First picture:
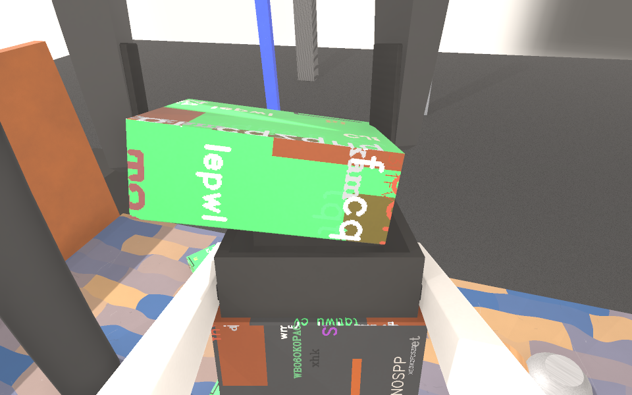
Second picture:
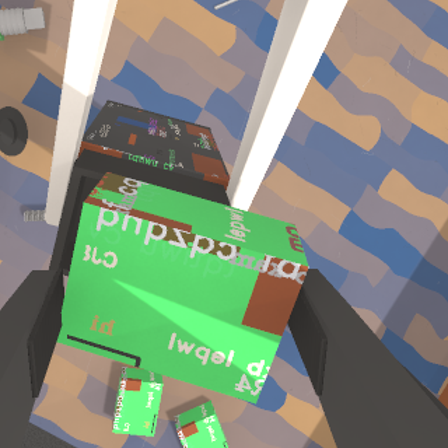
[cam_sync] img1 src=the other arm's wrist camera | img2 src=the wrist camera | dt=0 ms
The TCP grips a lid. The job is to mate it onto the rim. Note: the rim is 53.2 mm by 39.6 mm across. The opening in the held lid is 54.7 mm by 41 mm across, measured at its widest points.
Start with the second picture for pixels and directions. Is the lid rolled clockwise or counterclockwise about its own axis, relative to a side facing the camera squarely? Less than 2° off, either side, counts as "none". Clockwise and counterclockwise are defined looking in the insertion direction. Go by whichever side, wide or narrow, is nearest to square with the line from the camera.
clockwise

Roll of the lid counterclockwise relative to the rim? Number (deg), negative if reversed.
2

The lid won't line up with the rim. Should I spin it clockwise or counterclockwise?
Spin it 2° clockwise.

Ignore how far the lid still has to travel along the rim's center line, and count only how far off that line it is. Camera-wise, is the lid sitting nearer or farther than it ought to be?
farther

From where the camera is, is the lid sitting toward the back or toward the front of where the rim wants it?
back

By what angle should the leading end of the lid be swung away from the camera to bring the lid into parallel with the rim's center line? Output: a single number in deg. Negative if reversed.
1

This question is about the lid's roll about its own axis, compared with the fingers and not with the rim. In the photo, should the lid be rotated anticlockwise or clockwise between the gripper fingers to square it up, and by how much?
It should be rotated 14° anticlockwise between the fingers.

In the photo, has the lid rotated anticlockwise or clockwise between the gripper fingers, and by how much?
It has rotated 14° clockwise between the fingers.
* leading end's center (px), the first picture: (268, 198)
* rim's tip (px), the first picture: (318, 222)
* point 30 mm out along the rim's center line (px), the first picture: (319, 122)
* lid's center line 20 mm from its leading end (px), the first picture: (275, 130)
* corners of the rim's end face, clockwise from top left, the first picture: (242, 197), (394, 197), (425, 257), (213, 257)
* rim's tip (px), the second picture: (138, 239)
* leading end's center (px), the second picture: (181, 260)
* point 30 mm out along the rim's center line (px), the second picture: (131, 296)
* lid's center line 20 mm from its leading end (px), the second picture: (174, 300)
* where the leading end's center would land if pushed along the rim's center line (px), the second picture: (180, 246)
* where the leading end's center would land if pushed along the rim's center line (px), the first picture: (270, 224)

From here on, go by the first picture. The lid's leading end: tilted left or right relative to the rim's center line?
left
